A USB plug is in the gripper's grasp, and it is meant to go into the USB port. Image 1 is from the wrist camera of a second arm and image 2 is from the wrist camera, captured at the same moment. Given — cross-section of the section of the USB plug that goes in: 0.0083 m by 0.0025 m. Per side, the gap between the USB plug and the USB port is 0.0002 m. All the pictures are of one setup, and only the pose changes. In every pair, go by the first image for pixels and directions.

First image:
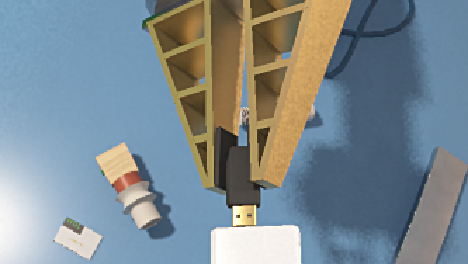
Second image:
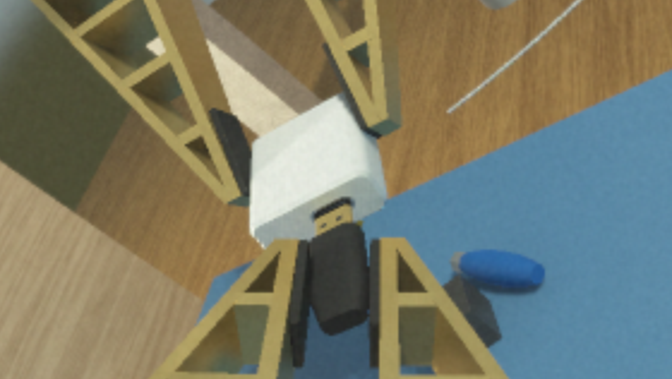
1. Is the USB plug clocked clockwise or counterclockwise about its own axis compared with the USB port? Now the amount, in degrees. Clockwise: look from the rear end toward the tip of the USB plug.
0.0 degrees
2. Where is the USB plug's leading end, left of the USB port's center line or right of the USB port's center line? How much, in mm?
left, 0.1 mm
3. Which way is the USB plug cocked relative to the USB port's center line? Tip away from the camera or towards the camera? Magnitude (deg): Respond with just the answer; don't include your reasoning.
0.0 degrees

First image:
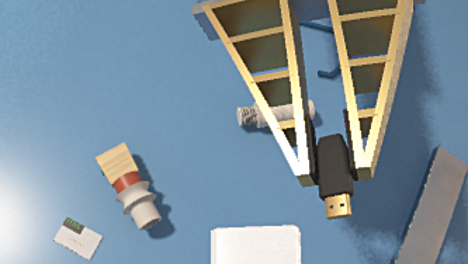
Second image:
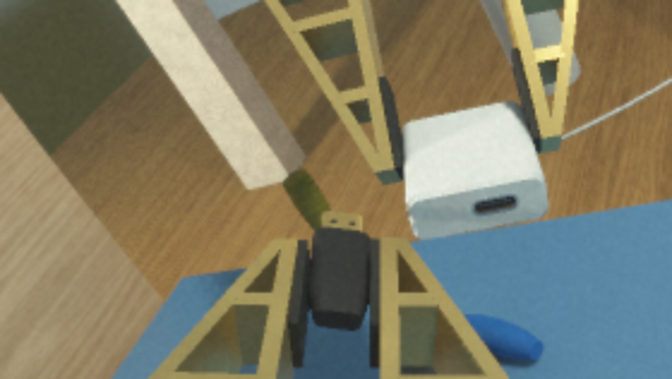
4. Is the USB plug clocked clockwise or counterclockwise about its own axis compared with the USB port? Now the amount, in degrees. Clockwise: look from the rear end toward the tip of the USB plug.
clockwise, 23.6 degrees
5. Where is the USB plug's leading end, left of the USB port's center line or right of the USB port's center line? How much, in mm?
right, 30.7 mm
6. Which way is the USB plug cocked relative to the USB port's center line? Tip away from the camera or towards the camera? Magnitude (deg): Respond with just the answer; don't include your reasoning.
towards, 2.1 degrees

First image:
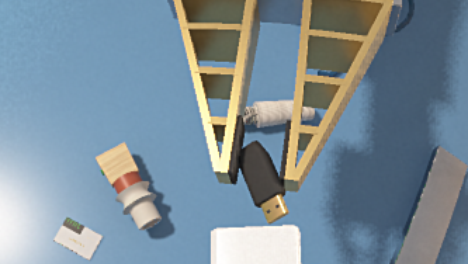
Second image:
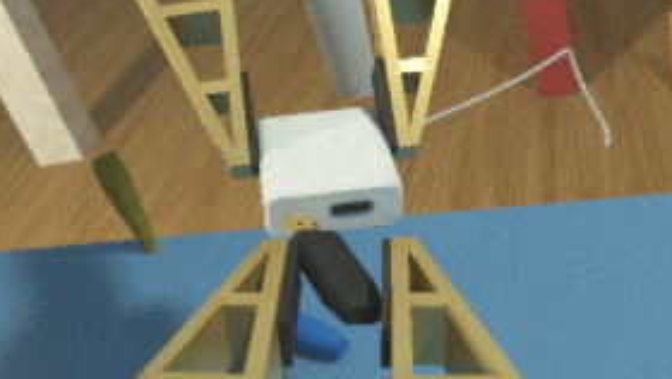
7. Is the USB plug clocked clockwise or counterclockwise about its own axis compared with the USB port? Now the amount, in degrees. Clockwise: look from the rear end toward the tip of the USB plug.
clockwise, 27.9 degrees
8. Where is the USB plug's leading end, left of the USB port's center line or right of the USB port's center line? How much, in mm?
right, 11.2 mm
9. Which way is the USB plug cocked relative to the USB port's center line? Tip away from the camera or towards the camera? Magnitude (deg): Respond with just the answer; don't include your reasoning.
towards, 4.2 degrees
